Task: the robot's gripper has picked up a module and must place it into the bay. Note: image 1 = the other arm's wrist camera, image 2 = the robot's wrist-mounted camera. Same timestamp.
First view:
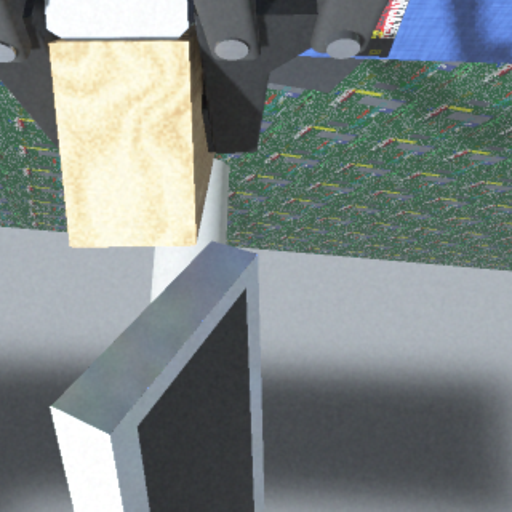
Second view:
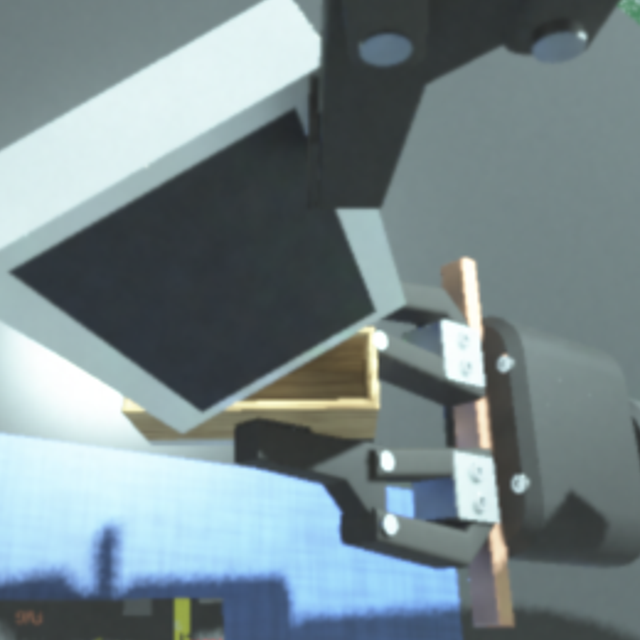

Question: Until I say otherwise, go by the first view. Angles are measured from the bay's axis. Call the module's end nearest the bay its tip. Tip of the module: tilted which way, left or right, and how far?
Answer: 2° to the left
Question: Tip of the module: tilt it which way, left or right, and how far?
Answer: 2° to the right
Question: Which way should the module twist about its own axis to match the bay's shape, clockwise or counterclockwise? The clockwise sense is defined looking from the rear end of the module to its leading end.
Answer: Clockwise
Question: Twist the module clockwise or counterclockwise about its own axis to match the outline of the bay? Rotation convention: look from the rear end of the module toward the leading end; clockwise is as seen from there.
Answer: Clockwise
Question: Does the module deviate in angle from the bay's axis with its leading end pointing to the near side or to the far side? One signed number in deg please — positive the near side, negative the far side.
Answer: 9
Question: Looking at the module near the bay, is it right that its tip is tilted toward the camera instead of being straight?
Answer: Yes
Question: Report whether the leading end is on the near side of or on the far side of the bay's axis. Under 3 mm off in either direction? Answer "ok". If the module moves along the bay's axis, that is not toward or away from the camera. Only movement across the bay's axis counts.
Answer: Near side
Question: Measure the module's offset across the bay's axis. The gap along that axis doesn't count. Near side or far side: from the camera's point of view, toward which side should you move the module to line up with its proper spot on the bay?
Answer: Far side
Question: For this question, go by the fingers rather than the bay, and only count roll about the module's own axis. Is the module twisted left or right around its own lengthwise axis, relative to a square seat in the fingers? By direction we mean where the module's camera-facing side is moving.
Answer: Left
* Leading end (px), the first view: [170, 317]
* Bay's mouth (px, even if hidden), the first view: [162, 180]
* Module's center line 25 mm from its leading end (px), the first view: [180, 408]
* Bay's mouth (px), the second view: [248, 369]
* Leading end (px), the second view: [280, 343]
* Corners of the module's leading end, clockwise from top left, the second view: [159, 380], [375, 255], [406, 303], [182, 433]
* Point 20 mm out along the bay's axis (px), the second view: [239, 343]
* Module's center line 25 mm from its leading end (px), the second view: [251, 304]
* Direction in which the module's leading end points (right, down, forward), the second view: [0.23, 0.44, 0.87]
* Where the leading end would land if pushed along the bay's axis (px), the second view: [288, 376]
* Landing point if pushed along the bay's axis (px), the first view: [164, 197]
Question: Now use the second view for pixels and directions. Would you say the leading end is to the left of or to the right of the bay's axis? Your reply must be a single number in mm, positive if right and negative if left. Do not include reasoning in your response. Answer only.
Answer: 8.4
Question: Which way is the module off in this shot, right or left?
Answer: It's off to the right.
